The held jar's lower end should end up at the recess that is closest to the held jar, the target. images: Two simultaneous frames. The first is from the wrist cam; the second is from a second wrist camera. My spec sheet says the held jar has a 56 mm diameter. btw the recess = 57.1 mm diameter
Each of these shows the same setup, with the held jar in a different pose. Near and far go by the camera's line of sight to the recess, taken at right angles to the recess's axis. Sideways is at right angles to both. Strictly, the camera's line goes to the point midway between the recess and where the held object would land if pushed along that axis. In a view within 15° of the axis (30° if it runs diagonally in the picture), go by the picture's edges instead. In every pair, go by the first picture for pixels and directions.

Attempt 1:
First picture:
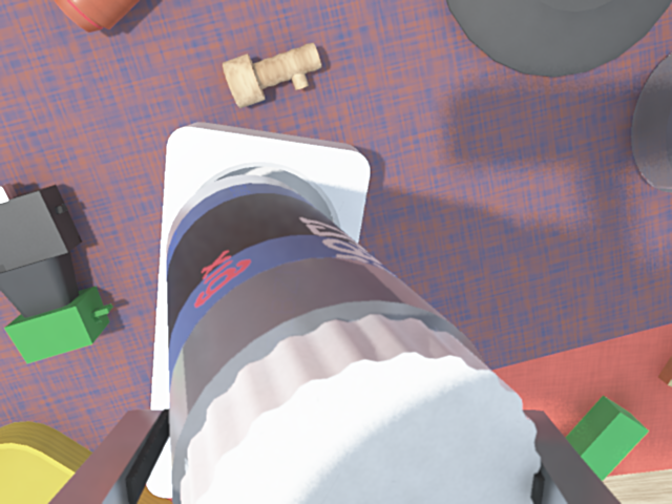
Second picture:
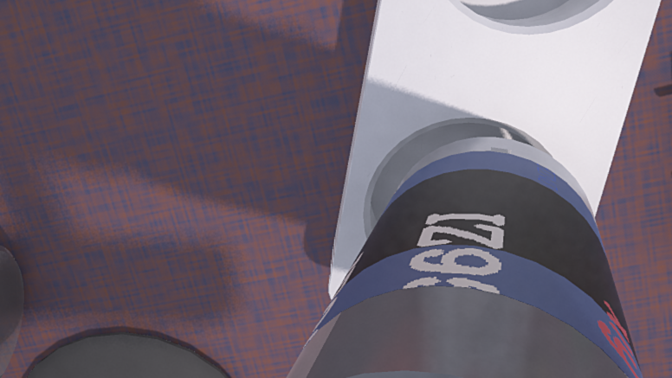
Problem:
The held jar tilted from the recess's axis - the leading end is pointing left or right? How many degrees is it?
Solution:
13° left
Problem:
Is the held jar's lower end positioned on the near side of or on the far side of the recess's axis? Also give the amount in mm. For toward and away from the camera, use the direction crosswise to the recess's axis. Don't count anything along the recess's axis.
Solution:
1 mm to the far side

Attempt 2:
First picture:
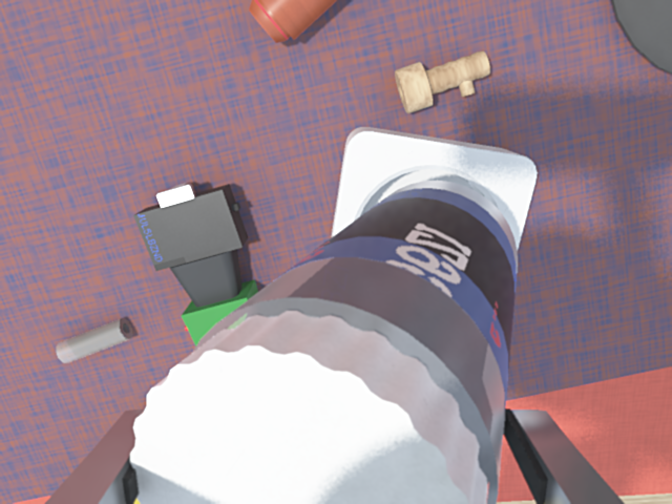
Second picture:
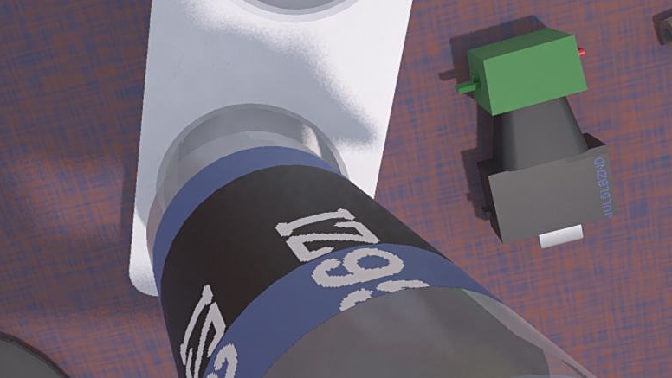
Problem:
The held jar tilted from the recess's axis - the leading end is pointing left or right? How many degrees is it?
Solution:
17° right
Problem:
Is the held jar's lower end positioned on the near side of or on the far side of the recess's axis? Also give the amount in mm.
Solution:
0 mm

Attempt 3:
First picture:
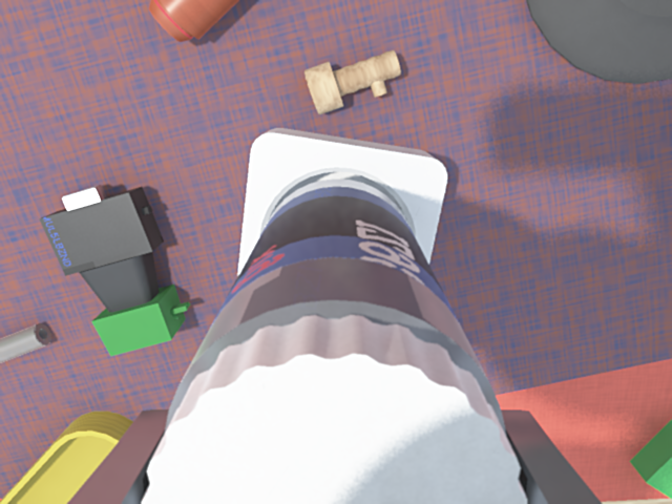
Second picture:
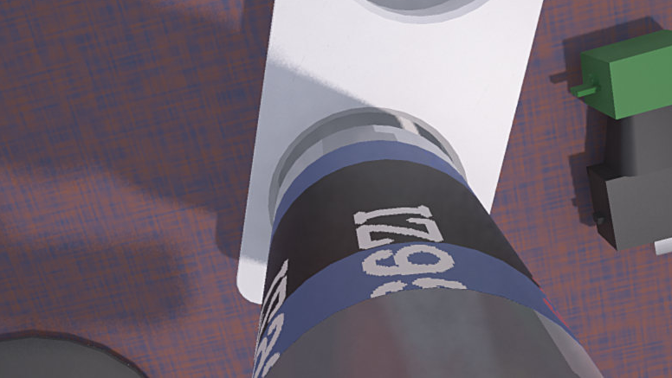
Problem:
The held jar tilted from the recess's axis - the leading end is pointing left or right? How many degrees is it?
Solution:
0°
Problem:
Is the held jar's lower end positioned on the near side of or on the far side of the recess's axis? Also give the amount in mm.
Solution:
0 mm

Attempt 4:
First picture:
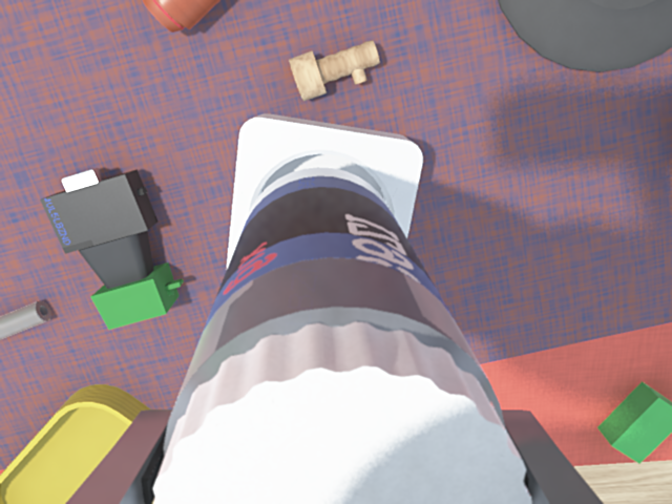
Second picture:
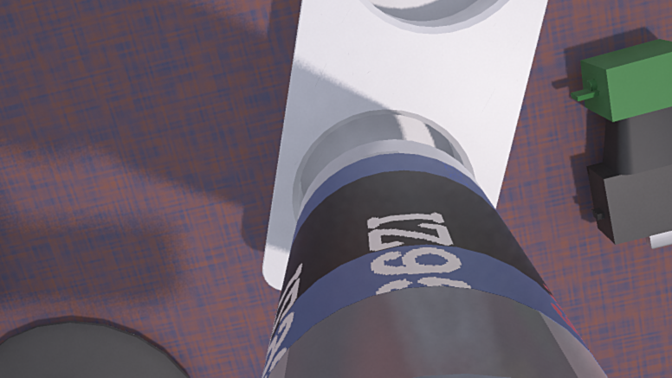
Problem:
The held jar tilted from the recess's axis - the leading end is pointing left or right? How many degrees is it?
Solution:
2° left
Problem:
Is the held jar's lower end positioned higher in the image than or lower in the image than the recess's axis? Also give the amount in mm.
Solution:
0 mm
